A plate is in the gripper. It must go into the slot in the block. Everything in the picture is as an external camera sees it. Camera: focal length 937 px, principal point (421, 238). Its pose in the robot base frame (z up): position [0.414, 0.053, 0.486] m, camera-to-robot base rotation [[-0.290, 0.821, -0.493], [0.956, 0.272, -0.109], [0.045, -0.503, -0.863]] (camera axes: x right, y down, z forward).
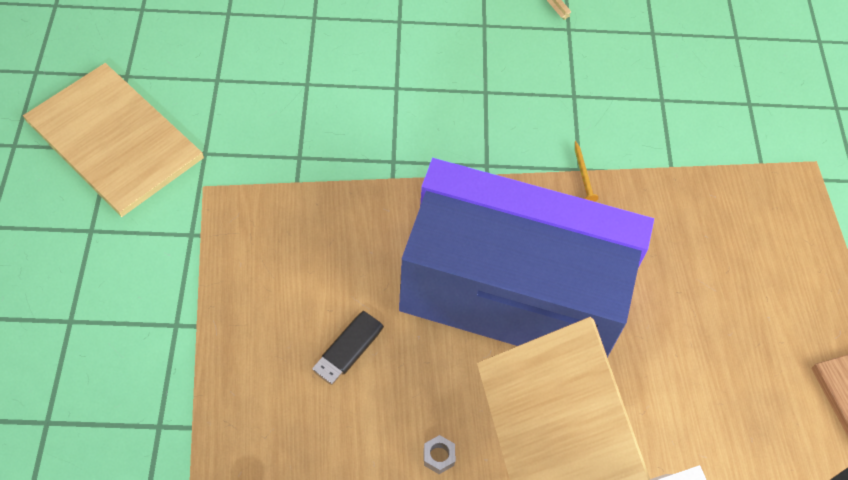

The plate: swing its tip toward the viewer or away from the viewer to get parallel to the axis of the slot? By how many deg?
away, 1.8°
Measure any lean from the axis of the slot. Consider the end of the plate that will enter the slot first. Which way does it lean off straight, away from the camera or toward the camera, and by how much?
Toward the camera, 1.8°
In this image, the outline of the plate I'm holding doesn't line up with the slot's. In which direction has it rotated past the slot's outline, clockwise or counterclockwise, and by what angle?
Counterclockwise, 29.6°.
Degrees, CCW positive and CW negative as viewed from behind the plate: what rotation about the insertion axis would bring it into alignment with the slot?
-29.6°
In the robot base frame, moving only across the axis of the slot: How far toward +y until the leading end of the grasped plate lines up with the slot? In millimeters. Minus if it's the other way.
-3
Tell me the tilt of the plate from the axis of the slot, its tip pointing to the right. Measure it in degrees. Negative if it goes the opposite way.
-30.1
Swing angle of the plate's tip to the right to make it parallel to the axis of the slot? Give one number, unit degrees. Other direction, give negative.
+30.1
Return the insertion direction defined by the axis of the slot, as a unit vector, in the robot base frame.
[-1.00, 0.00, 0.00]
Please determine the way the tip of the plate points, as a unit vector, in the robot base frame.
[-0.86, -0.50, 0.01]
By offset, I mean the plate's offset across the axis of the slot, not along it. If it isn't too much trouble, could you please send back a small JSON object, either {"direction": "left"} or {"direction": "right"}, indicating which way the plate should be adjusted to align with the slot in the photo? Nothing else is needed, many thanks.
{"direction": "left"}
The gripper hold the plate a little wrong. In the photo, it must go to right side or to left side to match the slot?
Left side
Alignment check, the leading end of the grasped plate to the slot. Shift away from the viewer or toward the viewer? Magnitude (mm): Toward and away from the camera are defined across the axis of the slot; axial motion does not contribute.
0 mm
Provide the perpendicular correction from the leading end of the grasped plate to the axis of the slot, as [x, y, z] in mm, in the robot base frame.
[0.0, -2.8, -0.4]
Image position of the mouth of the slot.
(536, 310)
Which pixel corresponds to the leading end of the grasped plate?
(534, 341)
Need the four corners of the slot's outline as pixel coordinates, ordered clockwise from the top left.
(478, 290), (598, 325), (595, 330), (476, 295)
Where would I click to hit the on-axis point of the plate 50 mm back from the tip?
(564, 436)
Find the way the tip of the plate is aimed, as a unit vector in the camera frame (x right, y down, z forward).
[-0.23, -0.85, 0.47]
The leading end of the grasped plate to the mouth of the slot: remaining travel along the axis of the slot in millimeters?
18 mm
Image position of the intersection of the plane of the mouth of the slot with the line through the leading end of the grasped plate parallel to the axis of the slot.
(542, 311)
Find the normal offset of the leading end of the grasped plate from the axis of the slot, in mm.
3 mm
